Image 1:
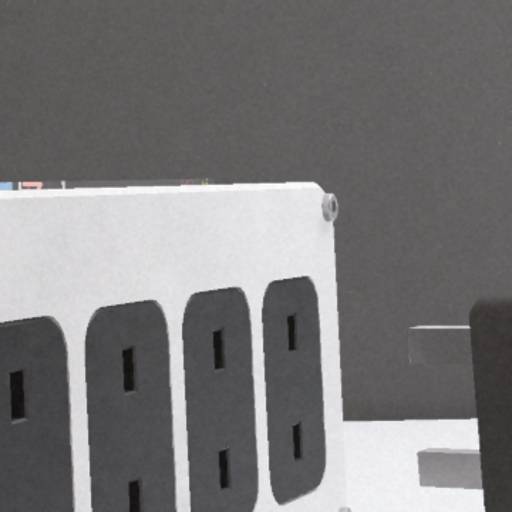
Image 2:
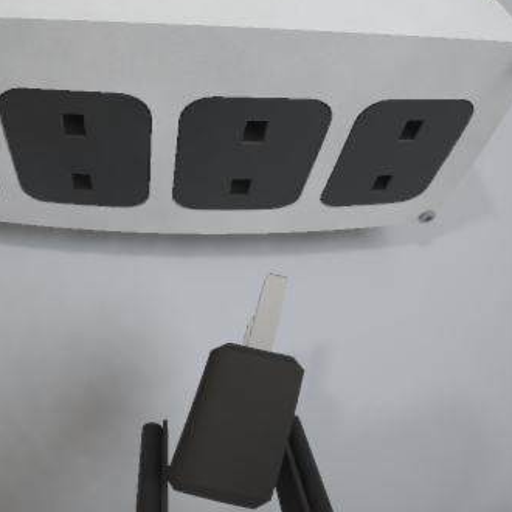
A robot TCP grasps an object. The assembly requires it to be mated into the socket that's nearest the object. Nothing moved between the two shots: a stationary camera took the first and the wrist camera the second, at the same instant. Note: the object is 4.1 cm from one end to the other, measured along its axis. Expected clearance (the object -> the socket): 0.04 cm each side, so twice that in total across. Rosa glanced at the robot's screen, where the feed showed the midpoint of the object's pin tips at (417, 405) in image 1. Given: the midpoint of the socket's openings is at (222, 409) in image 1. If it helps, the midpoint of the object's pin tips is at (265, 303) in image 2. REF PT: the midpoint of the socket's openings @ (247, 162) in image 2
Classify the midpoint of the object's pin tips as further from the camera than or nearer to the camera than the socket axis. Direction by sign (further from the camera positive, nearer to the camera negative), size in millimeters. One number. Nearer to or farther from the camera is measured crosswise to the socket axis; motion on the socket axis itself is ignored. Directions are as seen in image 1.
0.0
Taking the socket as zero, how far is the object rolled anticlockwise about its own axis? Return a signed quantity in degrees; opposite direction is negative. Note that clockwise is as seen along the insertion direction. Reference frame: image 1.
3
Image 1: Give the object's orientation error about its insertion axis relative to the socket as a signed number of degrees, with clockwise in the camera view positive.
-3°
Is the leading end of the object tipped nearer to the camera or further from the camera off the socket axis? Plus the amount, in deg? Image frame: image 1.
19° further
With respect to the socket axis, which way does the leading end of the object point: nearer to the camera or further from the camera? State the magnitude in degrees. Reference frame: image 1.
19° further
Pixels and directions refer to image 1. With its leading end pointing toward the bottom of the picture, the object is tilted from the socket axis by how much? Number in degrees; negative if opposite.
-2
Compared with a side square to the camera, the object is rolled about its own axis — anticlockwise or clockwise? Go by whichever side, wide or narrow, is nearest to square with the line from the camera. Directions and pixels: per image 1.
anticlockwise
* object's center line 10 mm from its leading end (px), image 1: (464, 406)
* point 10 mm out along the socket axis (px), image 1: (273, 408)
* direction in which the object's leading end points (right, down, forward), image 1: [-0.80, 0.06, 0.59]
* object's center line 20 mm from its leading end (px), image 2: (241, 395)
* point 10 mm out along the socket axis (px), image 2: (251, 195)
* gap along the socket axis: 37.5 mm
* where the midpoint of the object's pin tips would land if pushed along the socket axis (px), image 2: (247, 162)
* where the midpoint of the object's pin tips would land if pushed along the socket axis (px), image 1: (222, 409)
